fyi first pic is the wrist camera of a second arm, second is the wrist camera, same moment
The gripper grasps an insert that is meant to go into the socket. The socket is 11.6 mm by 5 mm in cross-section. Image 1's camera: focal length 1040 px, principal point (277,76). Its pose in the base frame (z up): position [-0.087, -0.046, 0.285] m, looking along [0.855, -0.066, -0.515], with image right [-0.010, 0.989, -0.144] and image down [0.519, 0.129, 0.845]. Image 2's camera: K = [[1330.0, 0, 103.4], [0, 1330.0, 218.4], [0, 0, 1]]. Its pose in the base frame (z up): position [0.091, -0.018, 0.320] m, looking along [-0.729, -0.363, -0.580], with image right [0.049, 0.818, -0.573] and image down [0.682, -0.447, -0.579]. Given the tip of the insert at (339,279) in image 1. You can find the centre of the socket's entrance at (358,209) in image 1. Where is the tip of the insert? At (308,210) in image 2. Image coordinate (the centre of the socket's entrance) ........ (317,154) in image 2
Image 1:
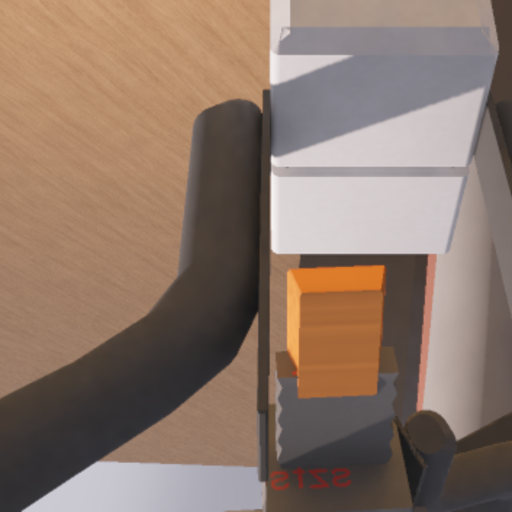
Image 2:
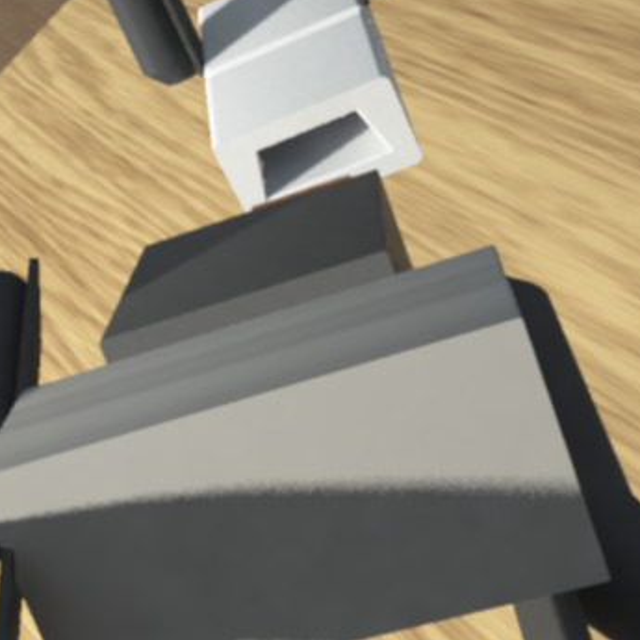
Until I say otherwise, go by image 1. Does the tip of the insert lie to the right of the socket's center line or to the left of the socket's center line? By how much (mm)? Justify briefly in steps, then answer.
Tip at (339,279), socket at (358,209)
Gap along the axis ≈ 10.1 mm
Pushed straight in, it lands at (344,225)
Its miss has a component of 12.8 px to the left
Scale that way ≈ 10.75 px/mm
Offset = 12.8 / 10.75 = 1.2 mm
So: 1.2 mm left

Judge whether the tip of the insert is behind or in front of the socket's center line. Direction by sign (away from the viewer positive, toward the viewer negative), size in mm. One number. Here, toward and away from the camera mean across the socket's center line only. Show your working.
Image 1: tip at (339,279), socket at (358,209)
Image 2: tip at (308,210), socket at (317,154)
Let g be the gap along the axis, d the offset away from image 1's camera, and s the offset to the right in image 1
s ≈ -1.2 mm
In image 1 it looks 7.1 mm out along the axis: 0.55 g - 0.84 d - 0.01 s = 7.1
In image 2 it looks 4.3 mm out along the axis: 0.55 g + 0.79 d - 0.27 s = 4.3
Solving: g = 10.0 mm, d = -1.9 mm
So: -1.9

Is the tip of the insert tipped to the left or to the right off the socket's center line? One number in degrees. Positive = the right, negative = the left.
-3

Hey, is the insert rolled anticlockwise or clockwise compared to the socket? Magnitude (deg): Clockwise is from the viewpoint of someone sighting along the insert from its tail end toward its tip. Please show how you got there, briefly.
Across its tip, its midline runs from (292,280) to (386,277)
Matched to the socket, that would run from (292,279) to (386,279)
So it's rolled about 3° clockwise
So: 3° clockwise

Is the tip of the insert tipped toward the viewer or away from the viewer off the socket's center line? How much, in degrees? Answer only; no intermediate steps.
21° away

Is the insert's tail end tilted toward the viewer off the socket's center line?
yes

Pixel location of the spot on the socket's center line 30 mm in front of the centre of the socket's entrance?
(343,350)

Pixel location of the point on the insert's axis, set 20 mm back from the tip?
(334,420)

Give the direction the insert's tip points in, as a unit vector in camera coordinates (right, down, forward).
[0.00, -0.87, -0.49]

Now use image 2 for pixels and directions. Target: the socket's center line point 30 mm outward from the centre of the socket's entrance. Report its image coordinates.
(369,384)

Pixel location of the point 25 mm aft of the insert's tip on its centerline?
(299,317)

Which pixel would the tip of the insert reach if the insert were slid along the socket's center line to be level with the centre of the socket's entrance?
(295,145)

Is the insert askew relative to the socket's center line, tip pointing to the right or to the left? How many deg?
4° right

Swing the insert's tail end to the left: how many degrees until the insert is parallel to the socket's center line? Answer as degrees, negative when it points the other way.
-4
